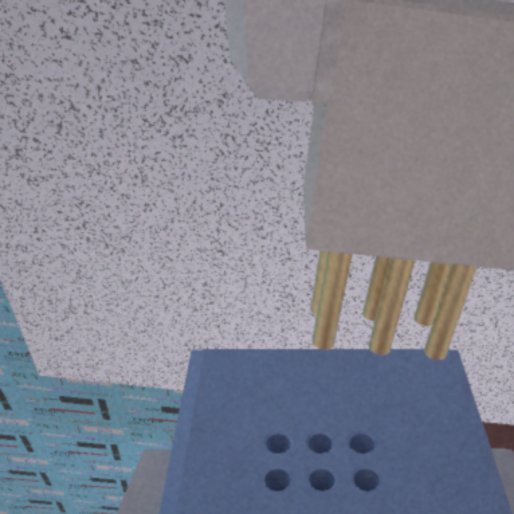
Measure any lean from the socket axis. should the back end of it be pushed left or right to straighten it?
left
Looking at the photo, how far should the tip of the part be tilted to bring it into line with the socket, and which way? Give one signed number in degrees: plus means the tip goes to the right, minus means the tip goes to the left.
6°
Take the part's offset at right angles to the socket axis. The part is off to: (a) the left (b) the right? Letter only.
b
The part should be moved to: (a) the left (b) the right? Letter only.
a
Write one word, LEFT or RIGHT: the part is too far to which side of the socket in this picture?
RIGHT
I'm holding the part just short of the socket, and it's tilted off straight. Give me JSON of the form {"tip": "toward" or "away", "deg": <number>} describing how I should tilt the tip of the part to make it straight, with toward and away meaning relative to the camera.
{"tip": "away", "deg": 6}
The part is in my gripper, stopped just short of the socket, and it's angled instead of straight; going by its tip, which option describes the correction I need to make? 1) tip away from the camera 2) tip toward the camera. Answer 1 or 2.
1
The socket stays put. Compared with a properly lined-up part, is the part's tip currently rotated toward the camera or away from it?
The tip is rotated 6° toward the camera.
